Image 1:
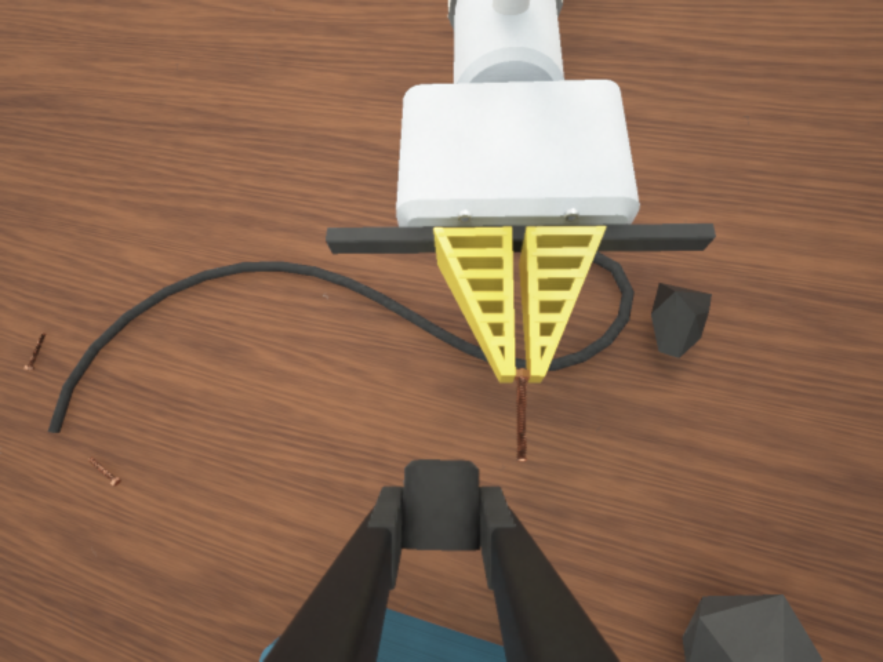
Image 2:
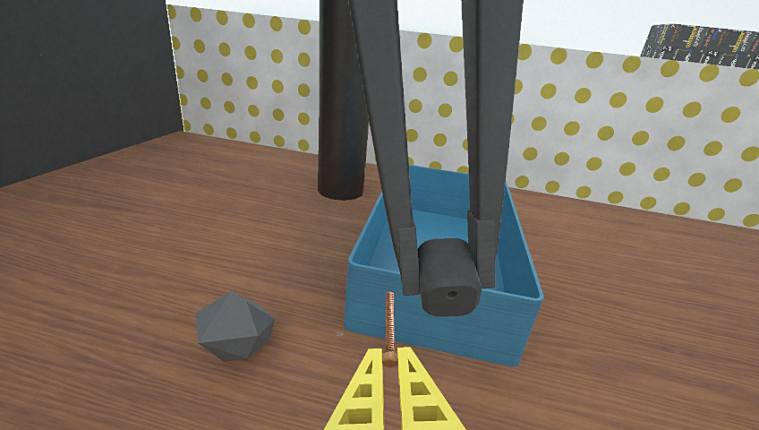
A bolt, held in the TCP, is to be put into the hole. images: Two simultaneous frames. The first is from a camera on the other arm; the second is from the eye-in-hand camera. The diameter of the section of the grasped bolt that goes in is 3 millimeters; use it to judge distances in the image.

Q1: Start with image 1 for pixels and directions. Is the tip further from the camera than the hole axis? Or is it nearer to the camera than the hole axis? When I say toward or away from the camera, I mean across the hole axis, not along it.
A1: nearer
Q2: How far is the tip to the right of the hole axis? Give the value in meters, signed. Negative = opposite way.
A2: 0.022
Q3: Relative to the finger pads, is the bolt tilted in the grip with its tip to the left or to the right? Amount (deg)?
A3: left, 2°
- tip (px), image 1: (521, 461)
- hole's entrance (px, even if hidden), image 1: (442, 461)
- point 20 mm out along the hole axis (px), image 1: (444, 393)
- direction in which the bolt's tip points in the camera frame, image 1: [-0.06, 0.93, -0.37]
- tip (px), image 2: (390, 294)
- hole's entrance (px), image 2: (452, 295)
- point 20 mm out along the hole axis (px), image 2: (463, 345)
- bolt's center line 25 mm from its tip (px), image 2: (389, 359)
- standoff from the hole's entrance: 0.000 m
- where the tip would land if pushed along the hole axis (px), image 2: (390, 293)
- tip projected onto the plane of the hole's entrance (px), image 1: (521, 461)
